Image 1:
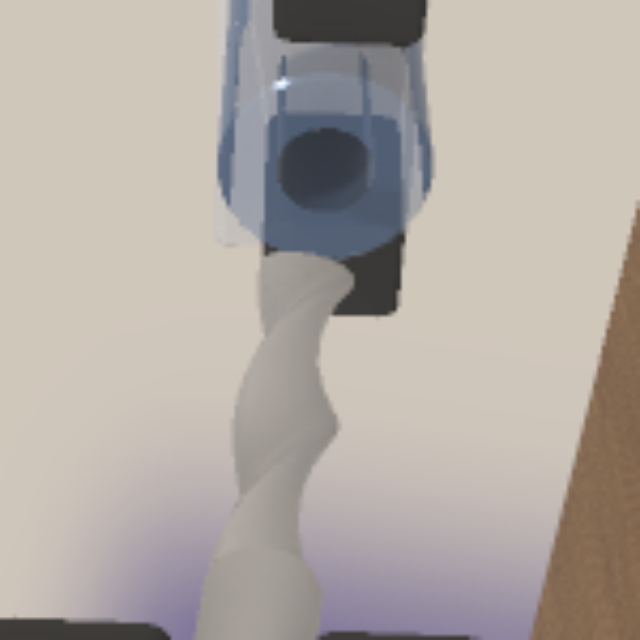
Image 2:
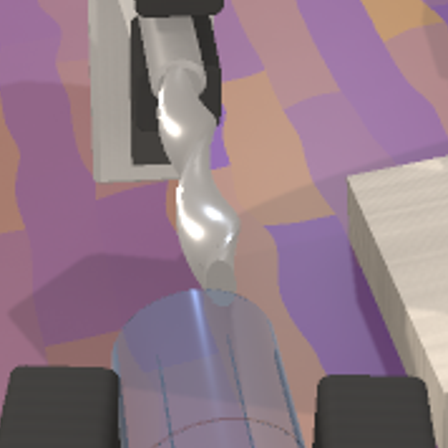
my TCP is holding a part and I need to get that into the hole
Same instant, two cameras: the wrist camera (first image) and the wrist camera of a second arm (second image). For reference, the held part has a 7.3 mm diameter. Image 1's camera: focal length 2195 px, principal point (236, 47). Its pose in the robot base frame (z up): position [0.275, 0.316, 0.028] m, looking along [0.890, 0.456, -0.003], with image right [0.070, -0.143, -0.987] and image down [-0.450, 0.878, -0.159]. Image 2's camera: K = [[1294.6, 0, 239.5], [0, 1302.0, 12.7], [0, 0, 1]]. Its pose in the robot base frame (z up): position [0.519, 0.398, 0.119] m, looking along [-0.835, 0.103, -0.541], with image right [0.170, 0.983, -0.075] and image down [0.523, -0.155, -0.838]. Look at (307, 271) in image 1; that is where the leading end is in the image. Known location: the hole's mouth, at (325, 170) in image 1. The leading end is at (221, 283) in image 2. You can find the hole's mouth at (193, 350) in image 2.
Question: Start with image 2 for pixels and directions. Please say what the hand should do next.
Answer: Tilt the part's tail end 4 deg farther from the camera, pivoting on its leading end. Move the part 4.3 mm left. Then push it straight in.
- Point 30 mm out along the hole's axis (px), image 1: (328, 399)
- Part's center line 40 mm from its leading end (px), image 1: (257, 633)
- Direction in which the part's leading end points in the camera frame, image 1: [0.10, -0.45, 0.89]
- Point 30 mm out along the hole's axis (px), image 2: (160, 175)
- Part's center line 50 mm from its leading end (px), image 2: (166, 24)
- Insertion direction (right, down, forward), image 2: [0.17, 0.49, -0.86]
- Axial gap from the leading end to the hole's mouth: 8.3 mm
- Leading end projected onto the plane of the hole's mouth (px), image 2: (233, 337)
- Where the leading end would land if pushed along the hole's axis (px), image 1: (307, 214)
